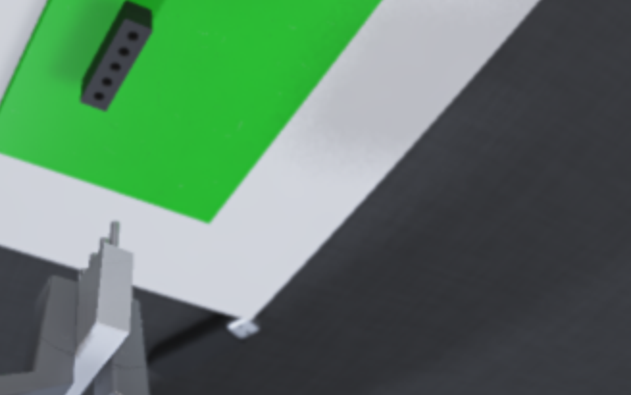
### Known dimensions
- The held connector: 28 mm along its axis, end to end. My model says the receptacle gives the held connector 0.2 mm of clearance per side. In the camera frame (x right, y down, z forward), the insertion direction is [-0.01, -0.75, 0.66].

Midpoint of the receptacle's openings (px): (115,67)
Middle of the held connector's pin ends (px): (94,256)
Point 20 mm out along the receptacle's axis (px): (113,117)
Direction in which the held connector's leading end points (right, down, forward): [0.04, -0.73, 0.68]
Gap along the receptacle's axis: 58 mm
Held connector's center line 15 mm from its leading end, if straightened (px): (91,315)
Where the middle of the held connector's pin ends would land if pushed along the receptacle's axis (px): (102,84)
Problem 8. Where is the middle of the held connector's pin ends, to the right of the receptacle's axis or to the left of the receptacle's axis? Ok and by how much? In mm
3 mm left
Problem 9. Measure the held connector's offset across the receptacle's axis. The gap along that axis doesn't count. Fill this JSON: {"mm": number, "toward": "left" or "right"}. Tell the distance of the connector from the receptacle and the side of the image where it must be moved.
{"mm": 3, "toward": "right"}
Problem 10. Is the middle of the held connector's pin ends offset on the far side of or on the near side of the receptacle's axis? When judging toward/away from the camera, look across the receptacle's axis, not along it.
Far side
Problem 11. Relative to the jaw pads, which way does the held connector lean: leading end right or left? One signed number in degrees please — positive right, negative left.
3
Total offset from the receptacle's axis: 6 mm
